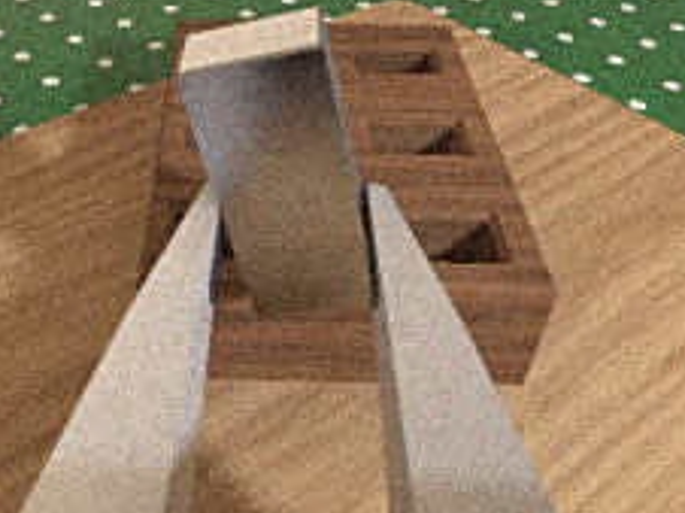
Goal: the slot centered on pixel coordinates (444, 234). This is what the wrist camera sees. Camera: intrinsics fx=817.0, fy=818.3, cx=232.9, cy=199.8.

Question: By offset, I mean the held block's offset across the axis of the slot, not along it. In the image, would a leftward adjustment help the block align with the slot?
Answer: No

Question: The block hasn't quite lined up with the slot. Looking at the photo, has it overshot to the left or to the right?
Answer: It has overshot to the left.

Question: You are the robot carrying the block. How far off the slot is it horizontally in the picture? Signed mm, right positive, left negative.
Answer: -25 mm

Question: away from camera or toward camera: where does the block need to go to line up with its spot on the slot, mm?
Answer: away from camera, 36 mm

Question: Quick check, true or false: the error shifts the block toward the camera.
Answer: True

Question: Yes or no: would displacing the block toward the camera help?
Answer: No

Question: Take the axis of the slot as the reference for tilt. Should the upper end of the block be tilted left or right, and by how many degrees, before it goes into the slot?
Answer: Right, 17 degrees

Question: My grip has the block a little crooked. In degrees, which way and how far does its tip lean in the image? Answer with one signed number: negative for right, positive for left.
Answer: -17°
